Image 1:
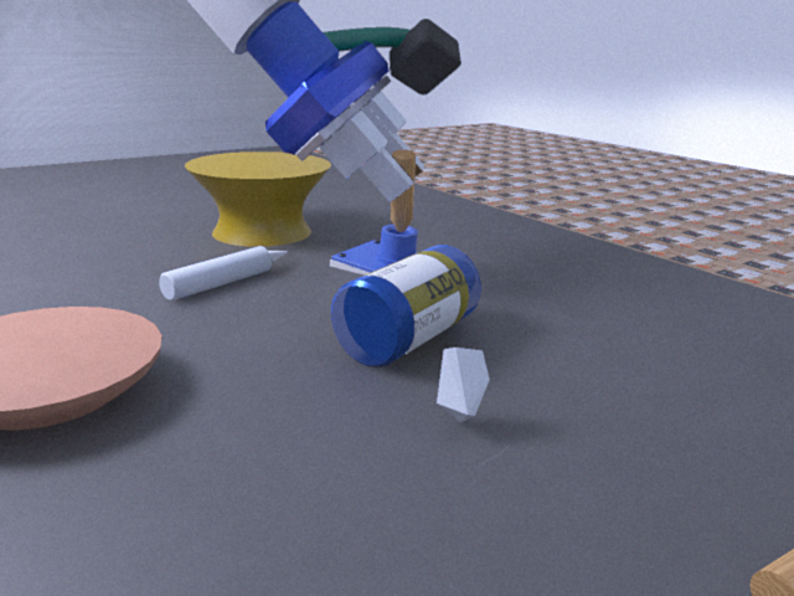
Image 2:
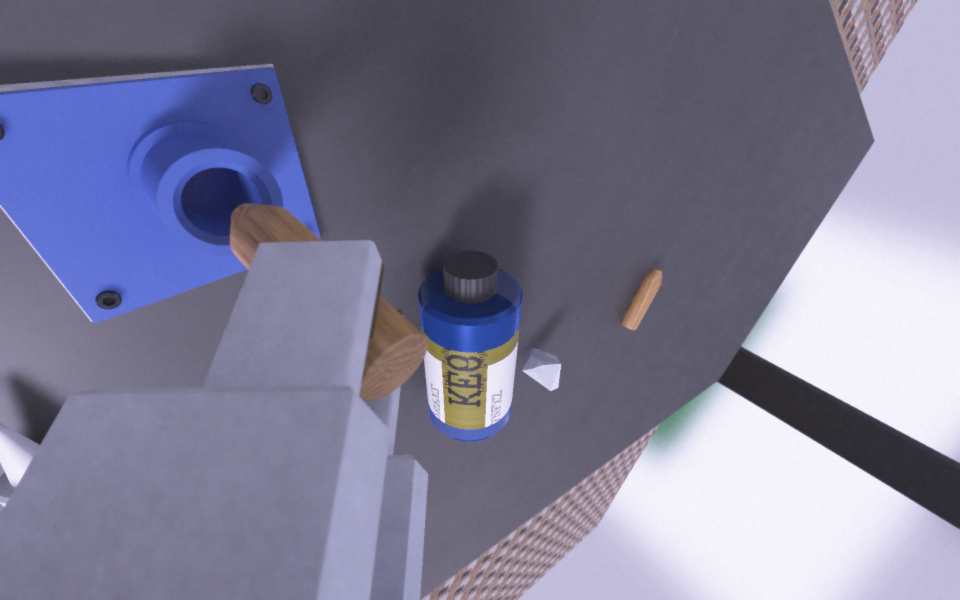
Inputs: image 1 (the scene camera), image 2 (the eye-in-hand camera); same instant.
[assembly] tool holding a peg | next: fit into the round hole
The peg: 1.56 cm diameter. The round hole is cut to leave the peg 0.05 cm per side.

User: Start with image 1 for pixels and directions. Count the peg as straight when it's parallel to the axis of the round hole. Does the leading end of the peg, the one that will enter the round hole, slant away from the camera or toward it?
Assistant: away
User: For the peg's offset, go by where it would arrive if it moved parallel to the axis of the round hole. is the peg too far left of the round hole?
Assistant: no
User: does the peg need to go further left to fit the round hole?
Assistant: yes
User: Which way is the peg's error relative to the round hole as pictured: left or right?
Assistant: Right
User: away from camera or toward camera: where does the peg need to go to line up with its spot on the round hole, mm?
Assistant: away from camera, 4 mm
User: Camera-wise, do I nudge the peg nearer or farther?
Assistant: farther
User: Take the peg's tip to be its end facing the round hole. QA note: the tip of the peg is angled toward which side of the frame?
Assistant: Right
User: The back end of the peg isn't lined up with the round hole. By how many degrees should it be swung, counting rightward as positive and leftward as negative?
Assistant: +3.0°
